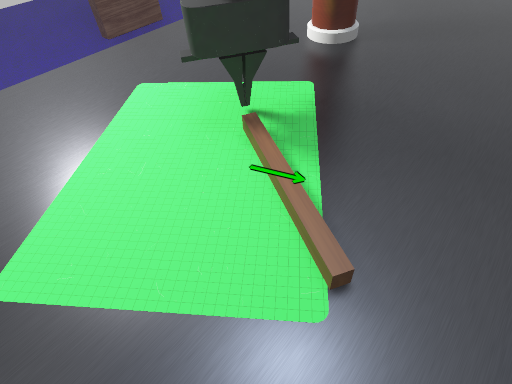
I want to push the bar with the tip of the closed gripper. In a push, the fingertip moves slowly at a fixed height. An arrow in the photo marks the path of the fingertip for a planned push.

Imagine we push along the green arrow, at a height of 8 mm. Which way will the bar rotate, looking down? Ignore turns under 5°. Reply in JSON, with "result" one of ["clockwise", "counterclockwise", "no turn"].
{"result": "clockwise"}
